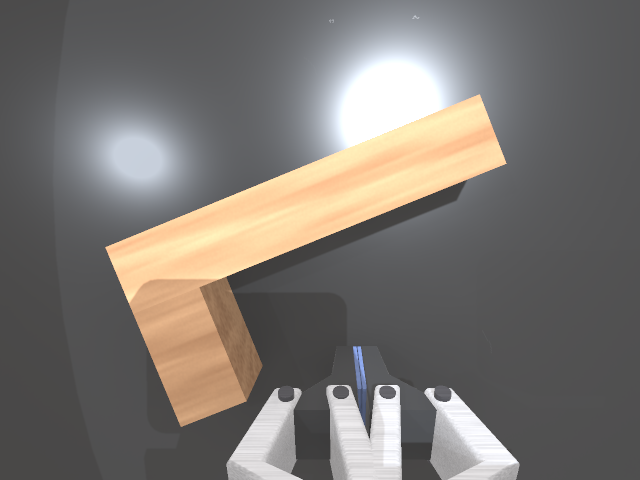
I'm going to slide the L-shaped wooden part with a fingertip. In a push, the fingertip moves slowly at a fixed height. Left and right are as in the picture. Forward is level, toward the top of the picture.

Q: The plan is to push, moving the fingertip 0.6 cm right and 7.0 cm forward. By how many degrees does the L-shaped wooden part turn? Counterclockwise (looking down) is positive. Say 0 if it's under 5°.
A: 17

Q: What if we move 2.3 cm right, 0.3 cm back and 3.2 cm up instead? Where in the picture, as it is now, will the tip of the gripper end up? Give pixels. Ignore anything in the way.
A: [452, 425]
